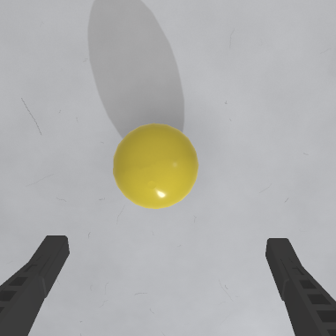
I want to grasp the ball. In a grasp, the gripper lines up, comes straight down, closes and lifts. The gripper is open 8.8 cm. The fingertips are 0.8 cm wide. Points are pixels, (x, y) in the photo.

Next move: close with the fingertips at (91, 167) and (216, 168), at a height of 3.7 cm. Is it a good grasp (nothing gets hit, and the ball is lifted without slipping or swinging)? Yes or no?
Yes
